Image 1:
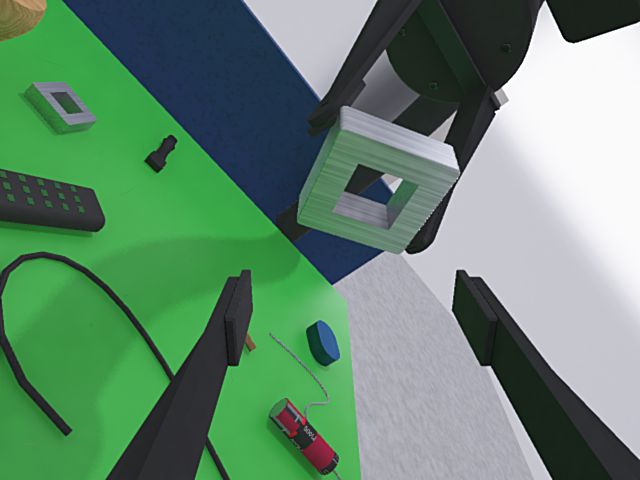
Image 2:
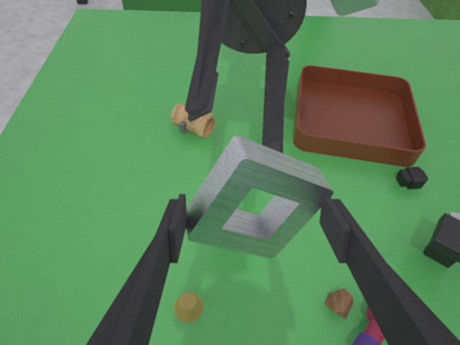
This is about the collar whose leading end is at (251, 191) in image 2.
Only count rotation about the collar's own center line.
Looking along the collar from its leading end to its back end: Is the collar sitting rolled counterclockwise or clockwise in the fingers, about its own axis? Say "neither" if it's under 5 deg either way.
counterclockwise
